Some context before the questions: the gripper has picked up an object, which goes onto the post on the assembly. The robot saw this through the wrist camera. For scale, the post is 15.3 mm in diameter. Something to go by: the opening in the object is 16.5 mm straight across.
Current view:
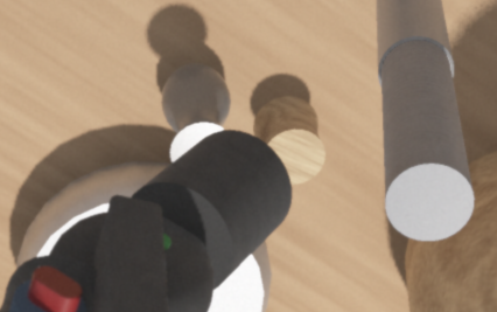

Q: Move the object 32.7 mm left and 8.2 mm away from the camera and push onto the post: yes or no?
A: No. That move goes the wrong way. Tilt the object's rear end 21° right, pivoting on its leading end. Shift the object 32.7 mm right and 8.2 mm away from the camera. Then guide it straight on.
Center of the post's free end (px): (429, 203)
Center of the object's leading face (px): (239, 183)
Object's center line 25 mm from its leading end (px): (168, 247)
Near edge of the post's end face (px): (432, 163)
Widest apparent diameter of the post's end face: 89 px
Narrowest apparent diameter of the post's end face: 76 px
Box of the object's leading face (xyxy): [187, 129, 293, 235]
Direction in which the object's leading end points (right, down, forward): [0.51, -0.45, 0.73]
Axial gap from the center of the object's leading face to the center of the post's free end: 11.9 mm
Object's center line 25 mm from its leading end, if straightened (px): (224, 253)
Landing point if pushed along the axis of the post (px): (245, 154)
